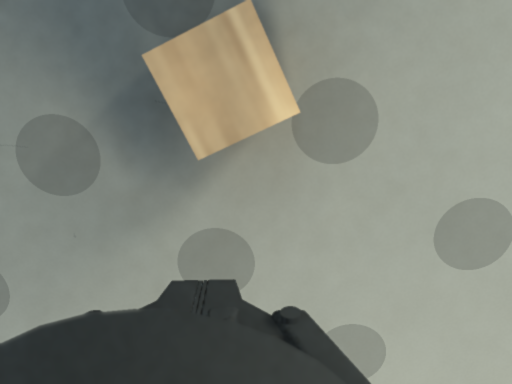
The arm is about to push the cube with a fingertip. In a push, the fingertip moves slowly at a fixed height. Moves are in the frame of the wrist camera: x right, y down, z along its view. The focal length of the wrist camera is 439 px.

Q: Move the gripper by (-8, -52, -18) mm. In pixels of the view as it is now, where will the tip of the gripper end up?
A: (157, 84)

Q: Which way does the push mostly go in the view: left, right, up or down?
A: up

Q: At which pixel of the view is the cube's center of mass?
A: (226, 79)

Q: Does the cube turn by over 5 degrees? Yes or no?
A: Yes

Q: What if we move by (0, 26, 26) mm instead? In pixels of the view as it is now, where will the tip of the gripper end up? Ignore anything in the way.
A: (214, 359)

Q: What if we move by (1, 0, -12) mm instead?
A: (203, 311)

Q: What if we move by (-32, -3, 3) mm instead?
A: (88, 284)

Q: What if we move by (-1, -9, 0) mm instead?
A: (201, 266)
